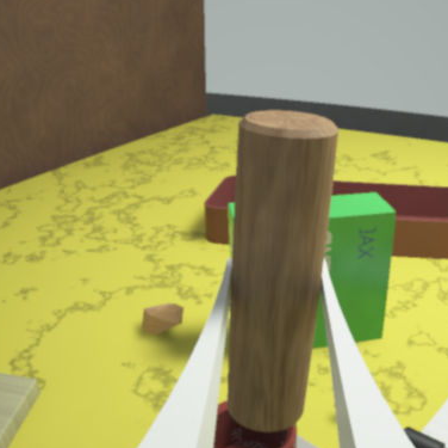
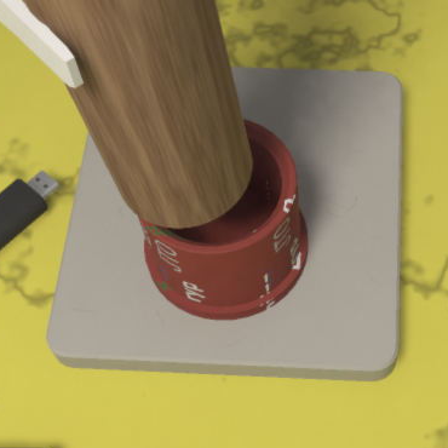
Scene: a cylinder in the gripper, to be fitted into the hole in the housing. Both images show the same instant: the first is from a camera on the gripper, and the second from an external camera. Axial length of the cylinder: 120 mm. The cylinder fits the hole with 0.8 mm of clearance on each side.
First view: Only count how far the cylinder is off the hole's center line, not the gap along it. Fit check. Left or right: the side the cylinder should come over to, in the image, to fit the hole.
Left

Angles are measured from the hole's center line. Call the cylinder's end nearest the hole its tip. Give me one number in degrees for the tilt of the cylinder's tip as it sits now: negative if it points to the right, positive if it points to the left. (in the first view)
+4°

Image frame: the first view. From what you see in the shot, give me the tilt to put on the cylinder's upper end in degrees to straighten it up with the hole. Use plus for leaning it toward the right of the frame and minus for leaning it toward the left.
-4°
